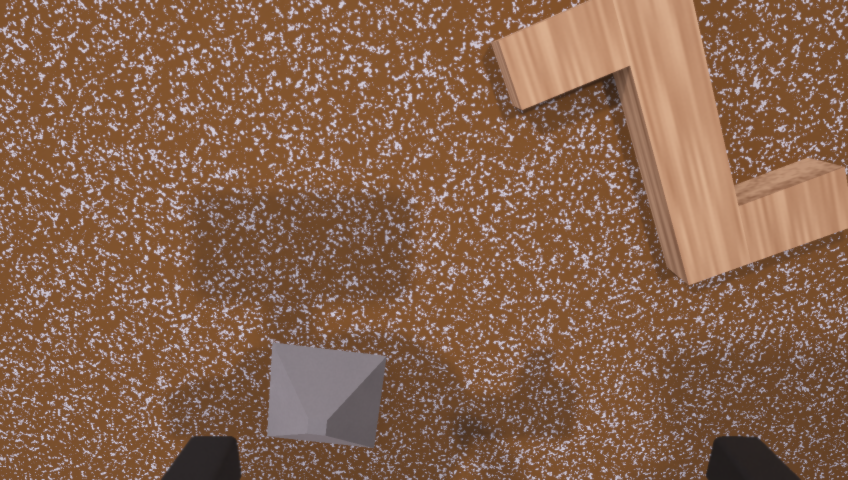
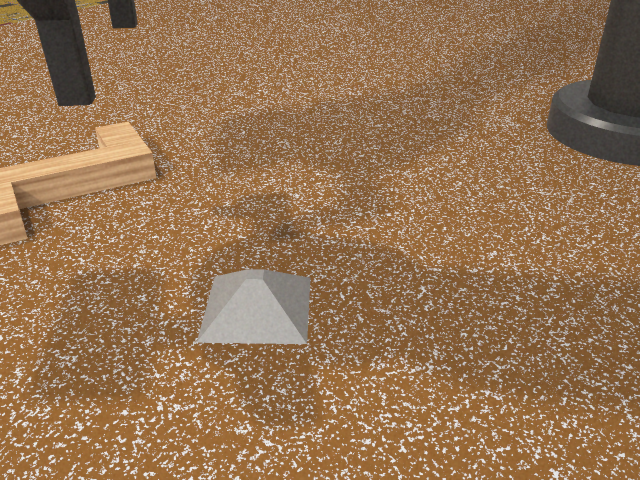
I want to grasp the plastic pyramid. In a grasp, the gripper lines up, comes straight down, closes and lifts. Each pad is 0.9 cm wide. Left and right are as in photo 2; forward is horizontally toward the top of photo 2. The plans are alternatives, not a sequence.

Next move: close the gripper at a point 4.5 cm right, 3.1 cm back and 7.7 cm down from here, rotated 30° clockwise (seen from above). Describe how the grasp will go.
It slips out of the fingers as they lift.

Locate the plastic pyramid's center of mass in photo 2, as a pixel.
[256, 298]

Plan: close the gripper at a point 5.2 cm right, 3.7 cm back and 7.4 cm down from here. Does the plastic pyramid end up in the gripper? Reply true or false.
false
